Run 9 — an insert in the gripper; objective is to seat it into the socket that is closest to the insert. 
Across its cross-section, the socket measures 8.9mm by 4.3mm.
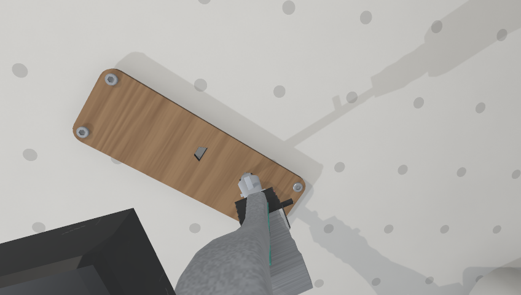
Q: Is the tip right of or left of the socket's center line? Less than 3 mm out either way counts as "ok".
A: ok

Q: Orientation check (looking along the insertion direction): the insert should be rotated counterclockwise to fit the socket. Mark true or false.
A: True

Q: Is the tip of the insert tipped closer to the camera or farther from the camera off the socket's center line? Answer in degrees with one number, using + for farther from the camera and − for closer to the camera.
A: 0

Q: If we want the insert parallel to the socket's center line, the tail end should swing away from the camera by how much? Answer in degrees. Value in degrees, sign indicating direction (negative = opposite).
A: 0

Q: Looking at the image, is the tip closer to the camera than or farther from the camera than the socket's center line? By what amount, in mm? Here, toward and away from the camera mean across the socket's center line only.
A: 0.9 mm closer

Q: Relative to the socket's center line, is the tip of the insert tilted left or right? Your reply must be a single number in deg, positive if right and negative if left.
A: -2
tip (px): x=246, y=176
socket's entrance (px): x=245, y=177
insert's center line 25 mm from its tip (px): x=253, y=195
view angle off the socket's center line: 23°
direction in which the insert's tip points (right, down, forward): [-0.18, -0.27, 0.94]
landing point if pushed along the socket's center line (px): x=246, y=175
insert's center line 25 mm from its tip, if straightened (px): x=251, y=196
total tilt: 2°
